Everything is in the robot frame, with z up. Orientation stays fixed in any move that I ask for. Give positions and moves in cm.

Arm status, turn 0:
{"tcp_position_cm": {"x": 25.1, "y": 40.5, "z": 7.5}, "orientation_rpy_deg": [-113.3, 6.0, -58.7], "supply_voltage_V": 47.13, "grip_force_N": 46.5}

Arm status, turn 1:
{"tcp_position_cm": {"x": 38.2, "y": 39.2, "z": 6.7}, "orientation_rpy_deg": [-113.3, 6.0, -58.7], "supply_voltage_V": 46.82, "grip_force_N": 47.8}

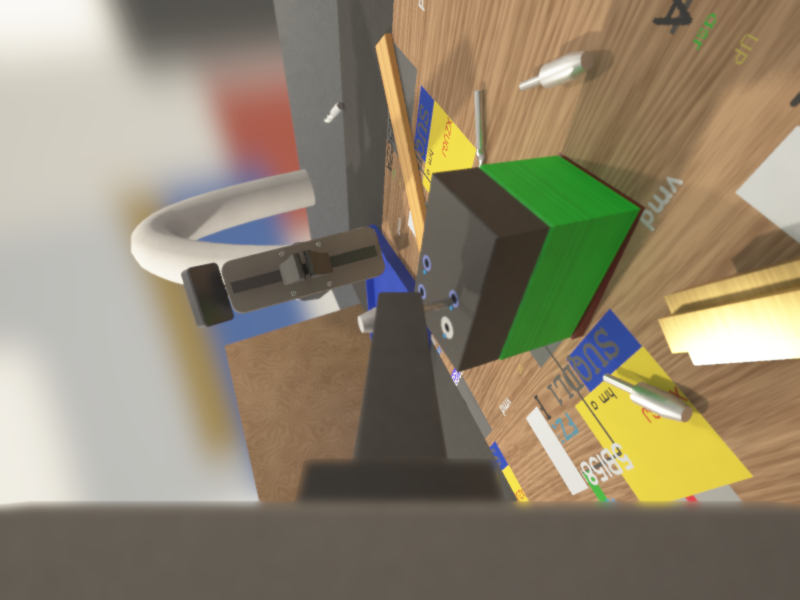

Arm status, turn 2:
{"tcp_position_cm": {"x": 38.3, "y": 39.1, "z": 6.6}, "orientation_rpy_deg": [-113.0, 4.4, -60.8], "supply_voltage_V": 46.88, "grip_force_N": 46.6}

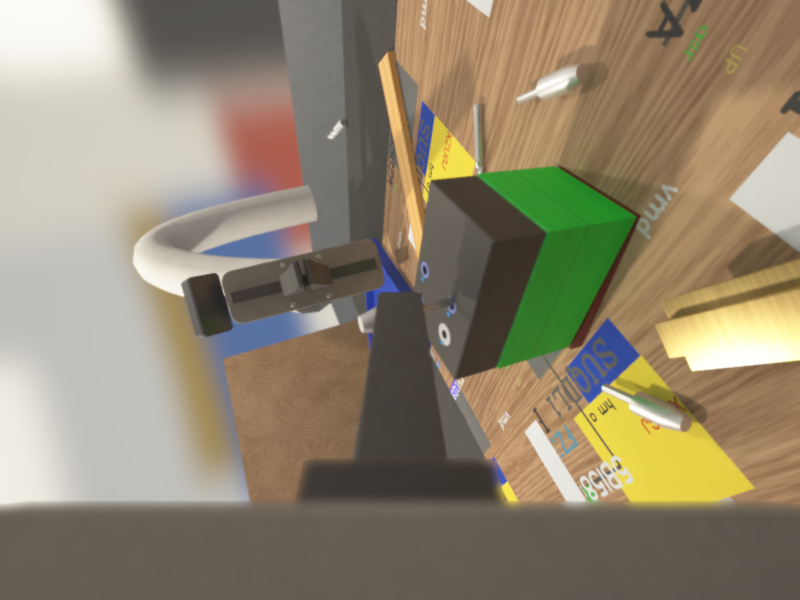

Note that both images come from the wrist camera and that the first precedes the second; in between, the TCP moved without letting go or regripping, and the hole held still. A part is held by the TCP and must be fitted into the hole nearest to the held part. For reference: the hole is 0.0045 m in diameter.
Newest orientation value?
[-113.0, 4.4, -60.8]
